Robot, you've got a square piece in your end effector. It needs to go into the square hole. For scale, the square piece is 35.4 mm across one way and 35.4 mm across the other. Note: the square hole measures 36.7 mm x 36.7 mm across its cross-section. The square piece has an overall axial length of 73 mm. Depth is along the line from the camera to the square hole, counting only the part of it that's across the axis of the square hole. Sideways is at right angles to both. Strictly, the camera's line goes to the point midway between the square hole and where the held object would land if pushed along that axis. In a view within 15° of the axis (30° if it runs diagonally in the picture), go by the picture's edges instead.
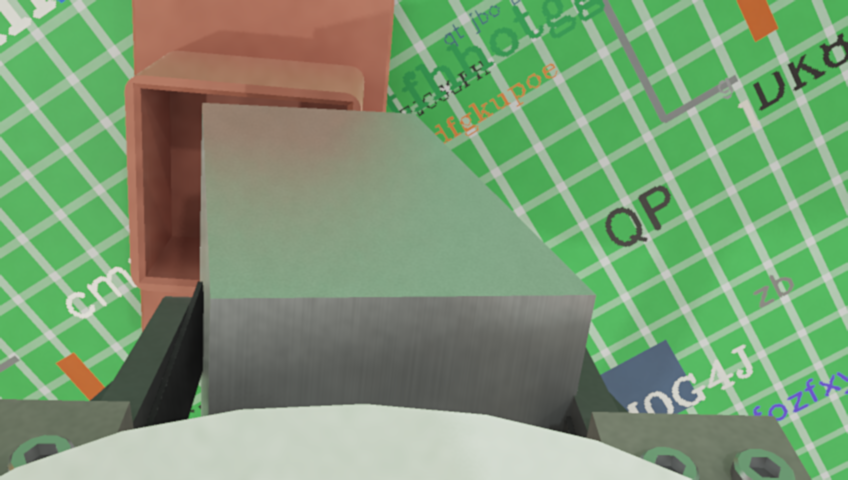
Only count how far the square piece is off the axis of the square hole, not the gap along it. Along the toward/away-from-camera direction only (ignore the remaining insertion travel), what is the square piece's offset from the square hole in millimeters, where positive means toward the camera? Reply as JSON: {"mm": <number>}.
{"mm": 5.8}
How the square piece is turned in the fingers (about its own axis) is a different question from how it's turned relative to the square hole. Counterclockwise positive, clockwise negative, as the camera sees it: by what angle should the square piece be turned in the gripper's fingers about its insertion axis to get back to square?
3°
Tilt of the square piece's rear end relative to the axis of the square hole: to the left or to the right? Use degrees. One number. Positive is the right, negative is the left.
11
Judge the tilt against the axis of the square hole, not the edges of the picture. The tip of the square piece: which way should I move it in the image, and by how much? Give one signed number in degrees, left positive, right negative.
-11°
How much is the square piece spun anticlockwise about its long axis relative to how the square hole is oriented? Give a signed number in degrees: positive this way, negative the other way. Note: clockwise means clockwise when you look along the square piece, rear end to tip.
-1
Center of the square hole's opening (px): (242, 195)
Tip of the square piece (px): (305, 208)
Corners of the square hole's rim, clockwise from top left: (139, 89), (347, 106), (335, 291), (144, 278)
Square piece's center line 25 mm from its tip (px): (326, 265)
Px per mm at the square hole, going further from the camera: 5.0
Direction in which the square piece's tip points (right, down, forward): [-0.25, -0.37, 0.90]
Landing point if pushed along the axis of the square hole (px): (310, 189)
